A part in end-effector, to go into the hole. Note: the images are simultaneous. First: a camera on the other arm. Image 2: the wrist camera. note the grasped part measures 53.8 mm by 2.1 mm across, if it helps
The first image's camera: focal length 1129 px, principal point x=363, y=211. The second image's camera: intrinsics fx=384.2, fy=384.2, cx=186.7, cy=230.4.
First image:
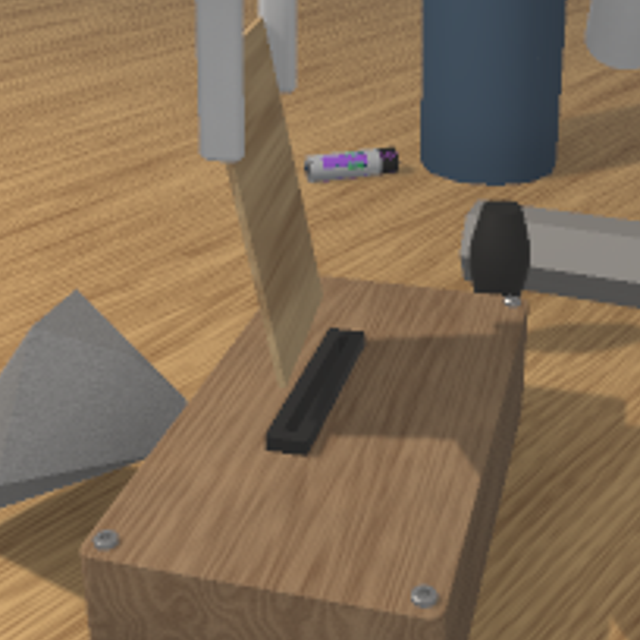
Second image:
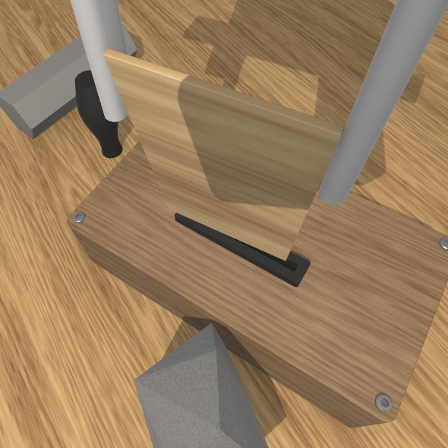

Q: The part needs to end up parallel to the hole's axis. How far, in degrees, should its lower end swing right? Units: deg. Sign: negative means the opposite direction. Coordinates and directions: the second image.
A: -2
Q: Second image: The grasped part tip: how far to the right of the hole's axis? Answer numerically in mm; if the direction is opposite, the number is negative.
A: -6
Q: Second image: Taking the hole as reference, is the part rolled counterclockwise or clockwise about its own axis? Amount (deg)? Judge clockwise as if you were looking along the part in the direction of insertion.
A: counterclockwise, 5°
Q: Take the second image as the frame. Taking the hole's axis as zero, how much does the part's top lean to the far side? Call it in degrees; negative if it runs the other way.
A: -10
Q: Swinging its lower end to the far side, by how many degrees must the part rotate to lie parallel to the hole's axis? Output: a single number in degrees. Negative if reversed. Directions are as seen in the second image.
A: -10
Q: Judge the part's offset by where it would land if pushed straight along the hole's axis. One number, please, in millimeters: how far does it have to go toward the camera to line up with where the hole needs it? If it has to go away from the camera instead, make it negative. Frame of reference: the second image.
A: -4 mm
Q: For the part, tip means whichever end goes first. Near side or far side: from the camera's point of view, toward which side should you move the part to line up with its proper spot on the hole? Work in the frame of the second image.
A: Far side
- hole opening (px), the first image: x=318, y=379
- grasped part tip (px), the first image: x=302, y=339
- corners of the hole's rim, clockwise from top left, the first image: x=338, y=334, x=349, y=336, x=296, y=432, x=283, y=430
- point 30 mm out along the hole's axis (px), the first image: x=317, y=285
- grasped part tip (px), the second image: x=226, y=232
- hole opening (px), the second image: x=239, y=237
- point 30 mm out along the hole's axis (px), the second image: x=244, y=200
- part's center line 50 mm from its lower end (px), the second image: x=221, y=176
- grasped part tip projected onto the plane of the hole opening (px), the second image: x=225, y=243
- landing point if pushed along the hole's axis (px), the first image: x=303, y=370
